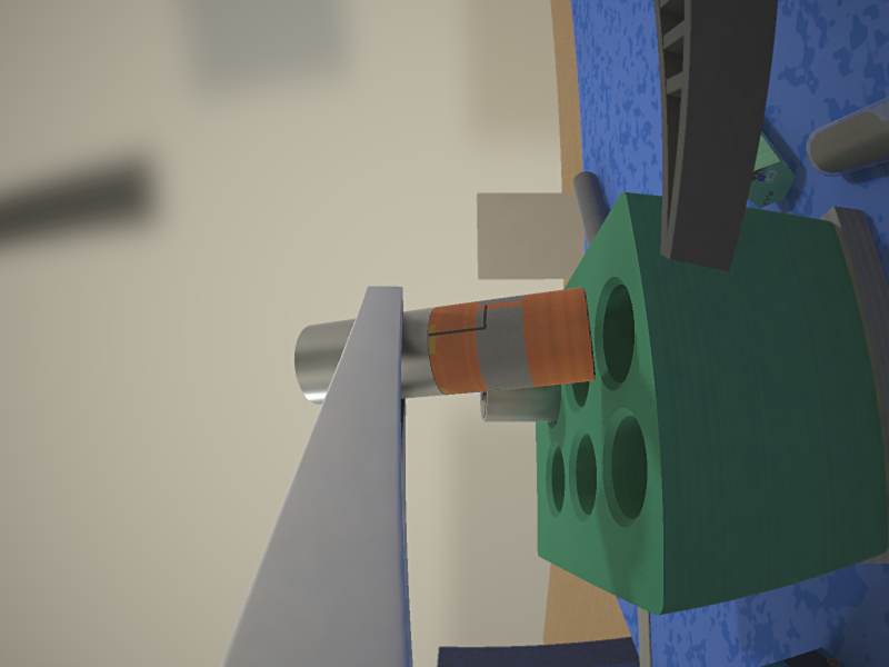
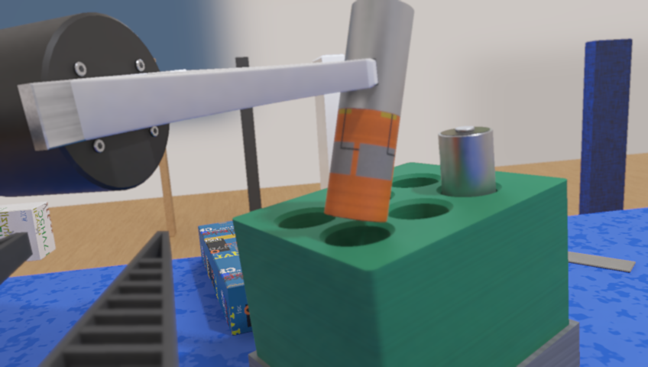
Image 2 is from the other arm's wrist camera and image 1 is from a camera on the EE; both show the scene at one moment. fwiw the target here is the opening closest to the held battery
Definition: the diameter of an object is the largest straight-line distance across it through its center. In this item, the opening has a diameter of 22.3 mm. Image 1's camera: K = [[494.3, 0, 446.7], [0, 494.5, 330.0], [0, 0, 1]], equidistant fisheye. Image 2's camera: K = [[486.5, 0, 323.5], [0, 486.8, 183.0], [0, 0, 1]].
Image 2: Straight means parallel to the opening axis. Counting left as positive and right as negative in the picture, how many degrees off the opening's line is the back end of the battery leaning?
-14°
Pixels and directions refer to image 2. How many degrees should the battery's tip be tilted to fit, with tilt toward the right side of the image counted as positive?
14°
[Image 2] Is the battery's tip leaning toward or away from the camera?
It's leaning toward the camera.
